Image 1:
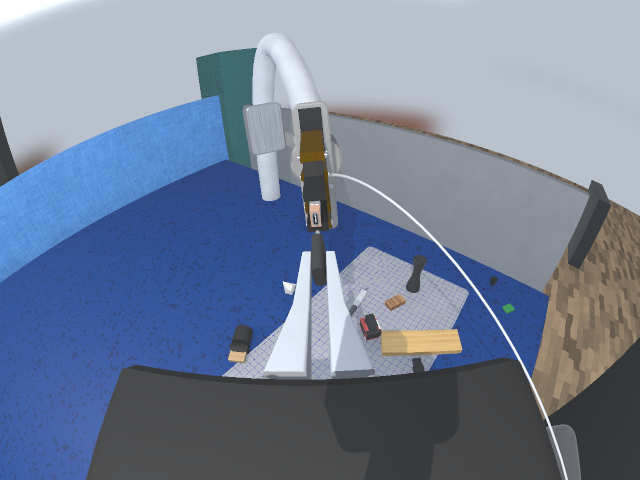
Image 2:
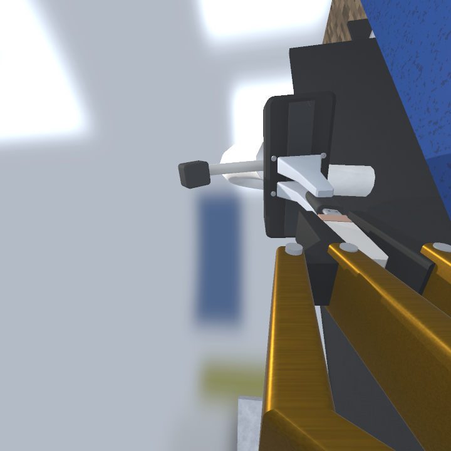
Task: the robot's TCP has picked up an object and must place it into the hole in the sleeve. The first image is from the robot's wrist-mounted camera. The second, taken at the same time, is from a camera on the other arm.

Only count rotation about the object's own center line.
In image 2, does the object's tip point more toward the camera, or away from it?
toward

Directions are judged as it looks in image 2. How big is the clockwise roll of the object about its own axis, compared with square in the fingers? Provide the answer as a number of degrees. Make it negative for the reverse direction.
9.2
